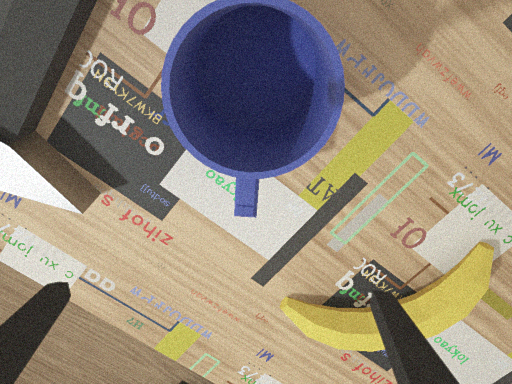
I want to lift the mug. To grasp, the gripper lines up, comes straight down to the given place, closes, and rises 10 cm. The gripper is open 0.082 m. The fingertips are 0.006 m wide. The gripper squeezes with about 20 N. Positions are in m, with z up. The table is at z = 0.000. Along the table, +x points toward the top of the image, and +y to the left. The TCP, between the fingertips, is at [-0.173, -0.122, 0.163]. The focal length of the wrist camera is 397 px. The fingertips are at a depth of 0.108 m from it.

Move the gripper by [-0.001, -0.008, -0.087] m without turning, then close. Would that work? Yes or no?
No

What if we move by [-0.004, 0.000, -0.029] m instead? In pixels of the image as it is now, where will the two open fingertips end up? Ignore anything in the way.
[109, 245] and [348, 252]

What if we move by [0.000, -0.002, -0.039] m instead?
[124, 219] and [350, 226]
